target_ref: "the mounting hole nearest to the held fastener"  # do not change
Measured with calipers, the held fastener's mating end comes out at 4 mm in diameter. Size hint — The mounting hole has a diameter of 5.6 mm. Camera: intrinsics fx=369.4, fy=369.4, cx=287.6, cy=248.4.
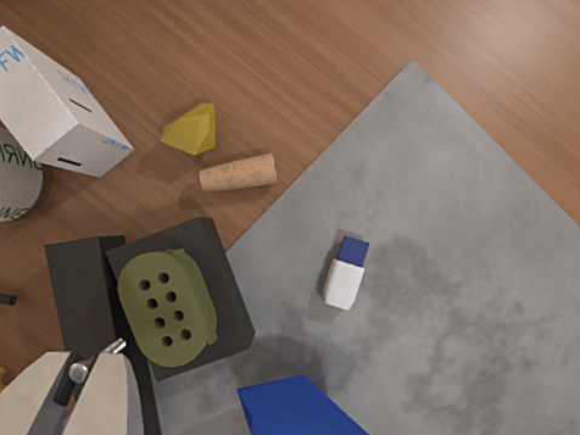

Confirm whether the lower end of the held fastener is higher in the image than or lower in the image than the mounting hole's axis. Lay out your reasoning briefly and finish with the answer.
Tip at (120, 343), mounting hole at (159, 322)
Gap along the axis ≈ 40.0 mm
Pushed straight in, it lands at (159, 317)
Its miss has a component of 5.0 px toward the top of the picture
Scale that way ≈ 2.02 px/mm
Offset = 5.0 / 2.02 = 2.5 mm
Final answer: Higher
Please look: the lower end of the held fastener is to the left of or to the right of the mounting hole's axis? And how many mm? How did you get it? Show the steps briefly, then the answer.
Tip at (120, 343), mounting hole at (159, 322)
Gap along the axis ≈ 40.0 mm
Pushed straight in, it lands at (159, 317)
Its miss has a component of 0.2 px to the right
Scale that way ≈ 2.03 px/mm
Offset = 0.2 / 2.03 = 0.1 mm
Final answer: 0.1 mm right
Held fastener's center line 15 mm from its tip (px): (99, 359)
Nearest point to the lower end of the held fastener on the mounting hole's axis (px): (120, 350)
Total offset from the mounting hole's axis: 2.5 mm
